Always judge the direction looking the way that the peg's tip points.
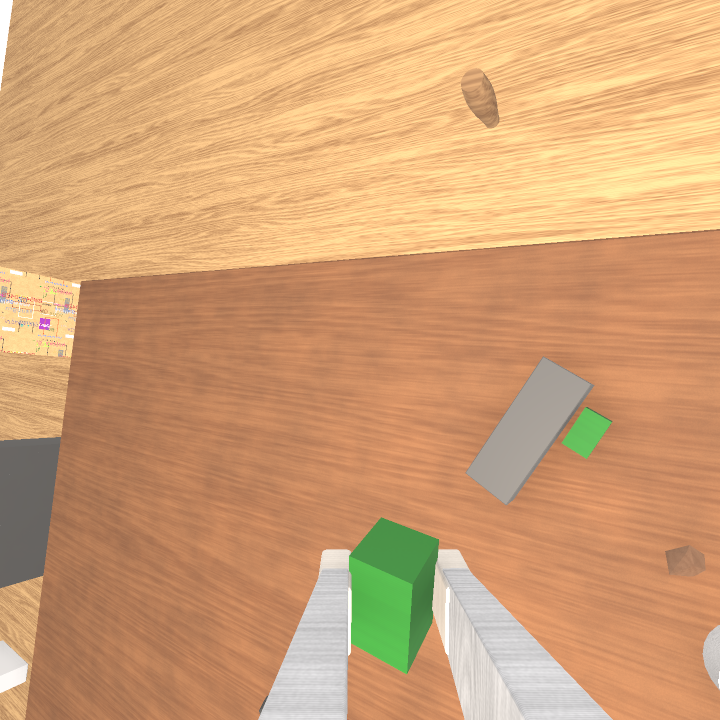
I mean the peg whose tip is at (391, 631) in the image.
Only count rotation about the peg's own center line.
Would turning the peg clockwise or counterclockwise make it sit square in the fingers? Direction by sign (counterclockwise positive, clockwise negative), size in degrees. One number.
31

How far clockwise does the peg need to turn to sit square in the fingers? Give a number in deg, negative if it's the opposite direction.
-31
